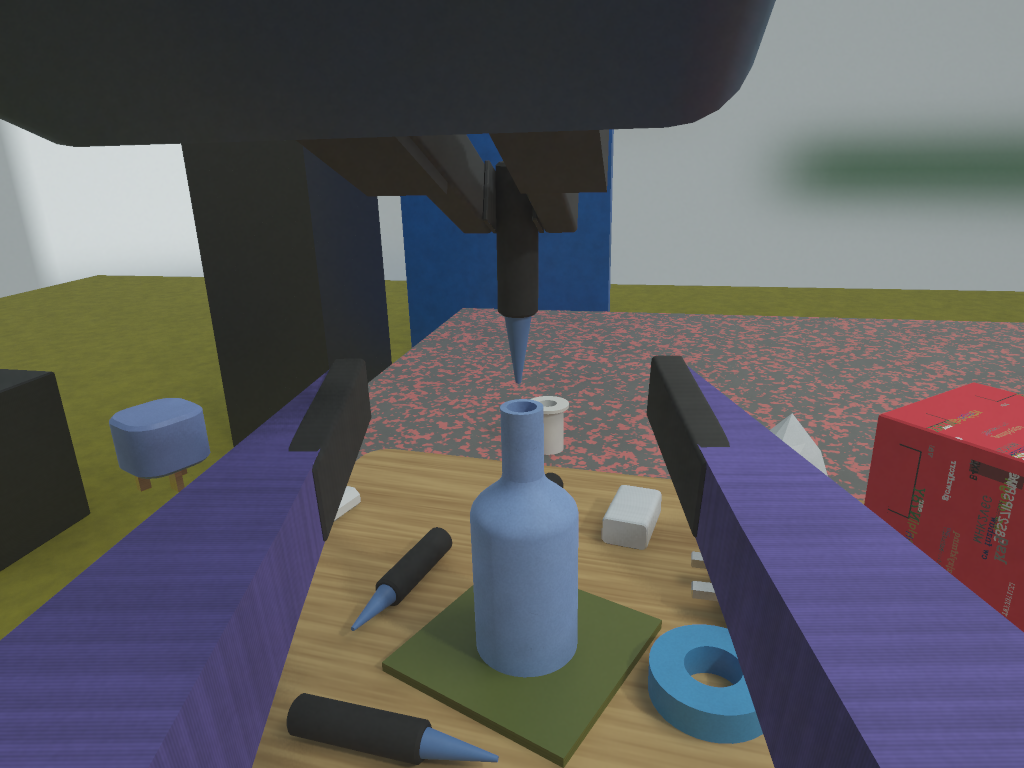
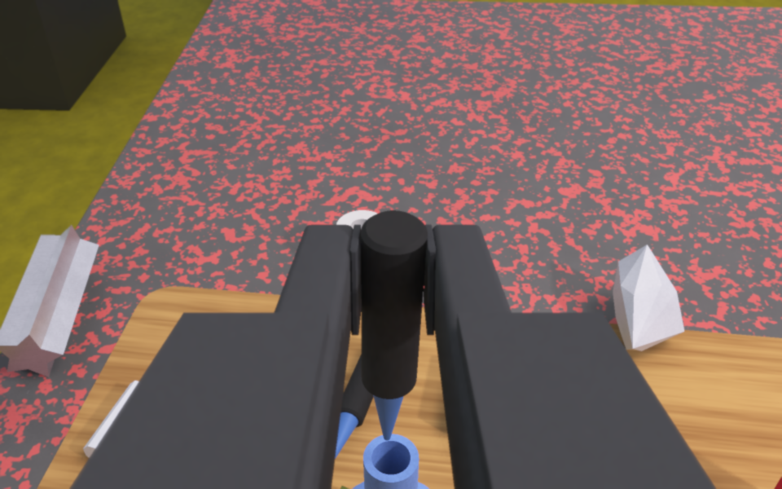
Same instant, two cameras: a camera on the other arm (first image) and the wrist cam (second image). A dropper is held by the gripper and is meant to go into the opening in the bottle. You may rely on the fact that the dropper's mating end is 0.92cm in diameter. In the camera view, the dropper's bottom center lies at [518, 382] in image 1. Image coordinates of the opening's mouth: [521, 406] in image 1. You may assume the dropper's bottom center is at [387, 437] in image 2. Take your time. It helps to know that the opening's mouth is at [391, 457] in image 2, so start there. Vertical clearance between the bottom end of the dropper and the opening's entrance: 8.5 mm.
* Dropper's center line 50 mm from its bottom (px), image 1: [517, 232]
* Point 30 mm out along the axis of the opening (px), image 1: [519, 320]
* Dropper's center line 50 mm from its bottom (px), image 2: [391, 303]
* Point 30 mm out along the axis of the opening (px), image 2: [391, 384]
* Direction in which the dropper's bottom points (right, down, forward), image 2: [-0.03, 0.75, 0.66]
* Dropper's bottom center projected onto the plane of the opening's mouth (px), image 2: [387, 456]
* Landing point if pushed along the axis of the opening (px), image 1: [518, 406]
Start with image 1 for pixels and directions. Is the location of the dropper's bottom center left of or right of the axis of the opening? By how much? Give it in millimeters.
Left, 1 mm
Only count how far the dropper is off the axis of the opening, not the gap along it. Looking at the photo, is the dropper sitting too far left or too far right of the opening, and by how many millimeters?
Too far left, 1 mm
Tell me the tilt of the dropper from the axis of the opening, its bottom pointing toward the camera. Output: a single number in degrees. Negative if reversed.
-2
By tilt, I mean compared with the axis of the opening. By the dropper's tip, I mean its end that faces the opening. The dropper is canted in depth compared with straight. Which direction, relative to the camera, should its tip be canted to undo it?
Toward the camera
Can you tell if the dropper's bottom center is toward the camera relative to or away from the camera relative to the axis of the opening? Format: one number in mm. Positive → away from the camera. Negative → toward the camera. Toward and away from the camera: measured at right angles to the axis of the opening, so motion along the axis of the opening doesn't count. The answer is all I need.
0
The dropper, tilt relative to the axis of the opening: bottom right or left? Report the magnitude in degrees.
Left, 1°
